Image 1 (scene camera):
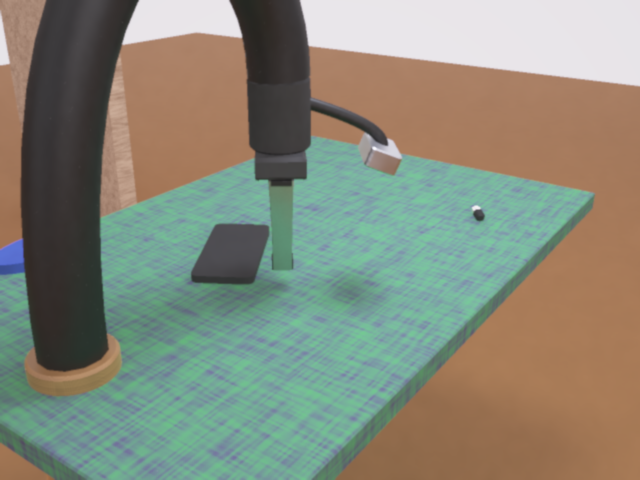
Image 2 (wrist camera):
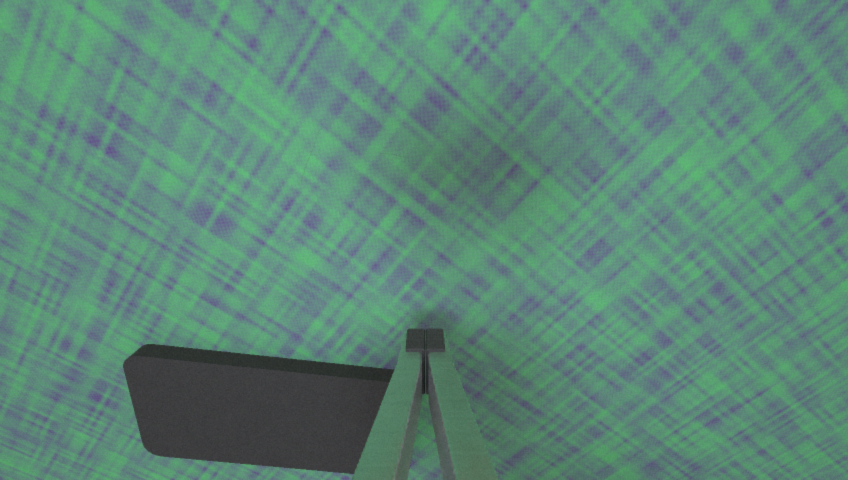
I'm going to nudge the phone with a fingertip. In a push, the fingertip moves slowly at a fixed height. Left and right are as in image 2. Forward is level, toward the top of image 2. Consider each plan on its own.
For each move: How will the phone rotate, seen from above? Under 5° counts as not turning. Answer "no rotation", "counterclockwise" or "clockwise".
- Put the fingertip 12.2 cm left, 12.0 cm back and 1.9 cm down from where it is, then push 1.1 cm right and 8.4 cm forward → clockwise
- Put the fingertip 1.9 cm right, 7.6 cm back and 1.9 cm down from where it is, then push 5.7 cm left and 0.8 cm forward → no rotation
